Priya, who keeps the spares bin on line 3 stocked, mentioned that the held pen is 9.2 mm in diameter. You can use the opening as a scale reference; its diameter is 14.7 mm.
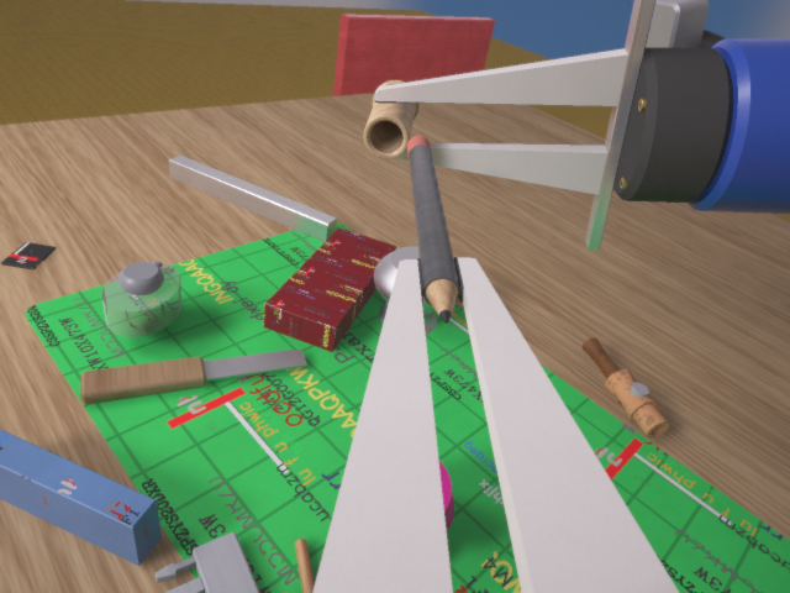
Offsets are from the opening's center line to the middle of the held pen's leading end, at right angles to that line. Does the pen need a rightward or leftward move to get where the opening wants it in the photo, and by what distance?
Leftward, 13.8 mm
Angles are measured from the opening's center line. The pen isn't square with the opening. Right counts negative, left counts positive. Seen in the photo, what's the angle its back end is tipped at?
-6°
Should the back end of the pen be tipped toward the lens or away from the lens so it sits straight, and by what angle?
Away from the lens, 6°
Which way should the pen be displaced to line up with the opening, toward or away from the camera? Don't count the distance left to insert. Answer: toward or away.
away
